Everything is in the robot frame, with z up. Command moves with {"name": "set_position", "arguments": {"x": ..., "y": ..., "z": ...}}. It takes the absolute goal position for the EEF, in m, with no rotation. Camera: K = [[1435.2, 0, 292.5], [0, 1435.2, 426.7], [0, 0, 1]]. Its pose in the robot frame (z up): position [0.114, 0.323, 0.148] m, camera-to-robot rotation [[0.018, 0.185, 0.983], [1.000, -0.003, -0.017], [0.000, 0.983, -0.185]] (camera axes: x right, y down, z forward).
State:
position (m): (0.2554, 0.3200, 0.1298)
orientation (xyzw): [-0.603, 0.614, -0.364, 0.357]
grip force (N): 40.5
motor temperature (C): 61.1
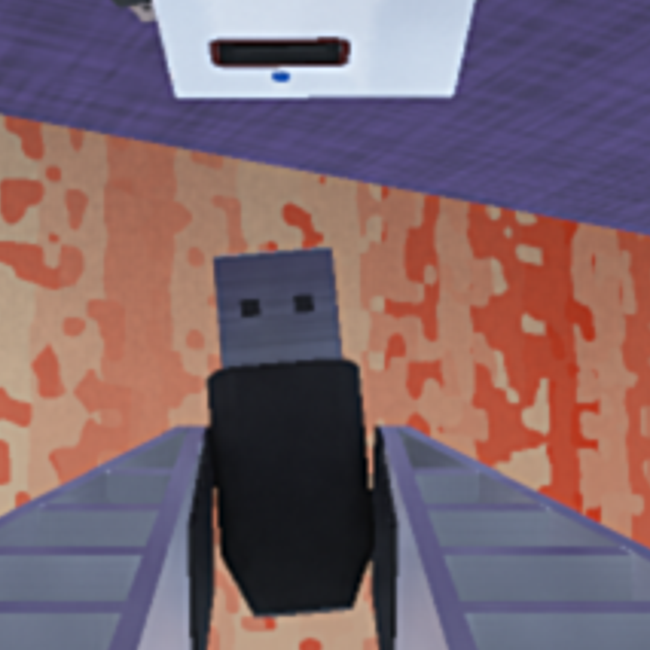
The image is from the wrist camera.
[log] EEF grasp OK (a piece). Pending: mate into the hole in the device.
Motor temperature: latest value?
61.1 C

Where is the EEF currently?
(0.2554, 0.3200, 0.1298)

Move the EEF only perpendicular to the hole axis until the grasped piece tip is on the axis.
{"name": "set_position", "arguments": {"x": 0.2540, "y": 0.3207, "z": 0.1298}}
